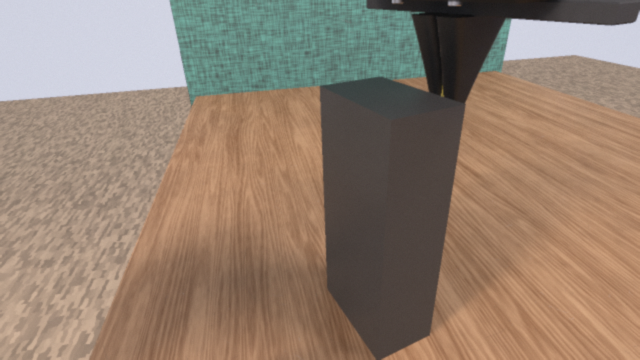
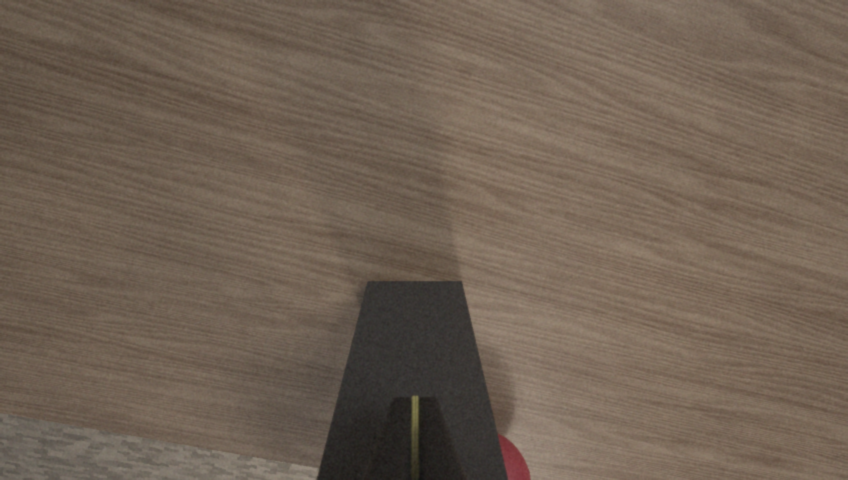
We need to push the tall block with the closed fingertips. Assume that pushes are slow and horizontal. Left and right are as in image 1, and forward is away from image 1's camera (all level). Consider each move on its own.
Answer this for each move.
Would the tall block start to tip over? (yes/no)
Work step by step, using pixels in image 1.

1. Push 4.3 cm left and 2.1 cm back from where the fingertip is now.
Center of mass: [378, 220]
Path: [444, 117] to [358, 137]
The push is 11.3 cm up, and the edge of the base is 1.7 cm past the center of mass.
Tipping takes table friction over about 0.2, and most tables have more.
Answer: yes

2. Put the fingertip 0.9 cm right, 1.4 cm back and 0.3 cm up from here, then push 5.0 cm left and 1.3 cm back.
Center of mass: [378, 220]
Path: [474, 121] to [364, 136]
The push is 11.6 cm up, and the edge of the base is 2.0 cm past the center of mass.
Tipping takes table friction over about 0.2, and most tables have more.
Answer: yes
